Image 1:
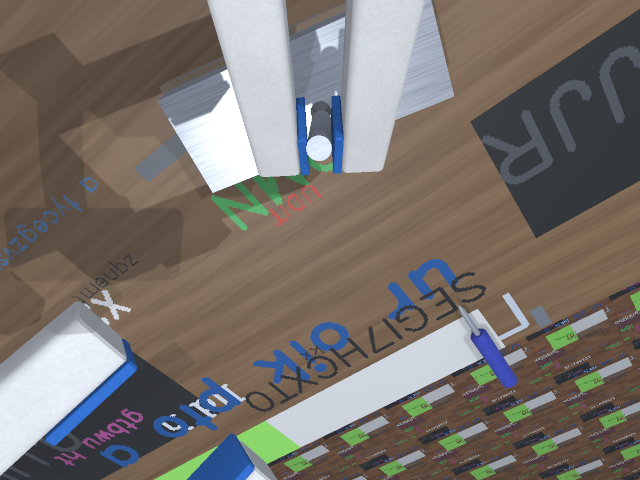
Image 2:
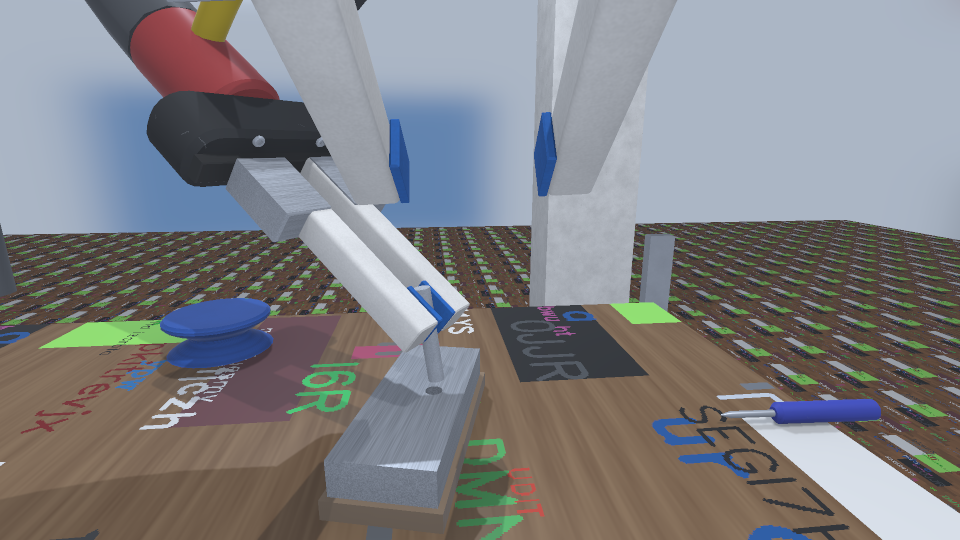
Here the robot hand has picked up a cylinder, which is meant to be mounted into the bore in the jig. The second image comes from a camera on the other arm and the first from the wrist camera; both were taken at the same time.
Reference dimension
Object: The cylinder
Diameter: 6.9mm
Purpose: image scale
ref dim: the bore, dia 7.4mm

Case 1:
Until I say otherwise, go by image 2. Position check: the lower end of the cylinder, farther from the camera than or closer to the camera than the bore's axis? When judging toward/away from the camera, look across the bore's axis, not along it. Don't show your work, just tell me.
Closer

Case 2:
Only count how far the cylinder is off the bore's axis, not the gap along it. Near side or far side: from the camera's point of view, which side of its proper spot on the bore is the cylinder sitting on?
Near side

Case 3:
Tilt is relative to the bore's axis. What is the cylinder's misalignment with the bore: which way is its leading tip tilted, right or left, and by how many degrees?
Right, 7 degrees

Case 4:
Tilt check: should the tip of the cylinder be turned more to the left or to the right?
left
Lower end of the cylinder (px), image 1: (321, 120)
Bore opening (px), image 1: (320, 111)
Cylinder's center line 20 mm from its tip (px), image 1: (320, 132)
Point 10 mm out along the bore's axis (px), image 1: (321, 119)
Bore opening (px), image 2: (433, 390)
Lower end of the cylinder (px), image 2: (436, 378)
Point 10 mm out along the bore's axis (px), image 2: (433, 369)
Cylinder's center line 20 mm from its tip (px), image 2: (429, 335)
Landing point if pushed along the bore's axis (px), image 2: (436, 391)
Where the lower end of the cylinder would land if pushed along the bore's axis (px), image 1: (320, 115)

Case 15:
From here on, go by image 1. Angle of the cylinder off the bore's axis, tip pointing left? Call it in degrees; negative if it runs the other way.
-2

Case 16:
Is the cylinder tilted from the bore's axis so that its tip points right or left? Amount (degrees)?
2° right
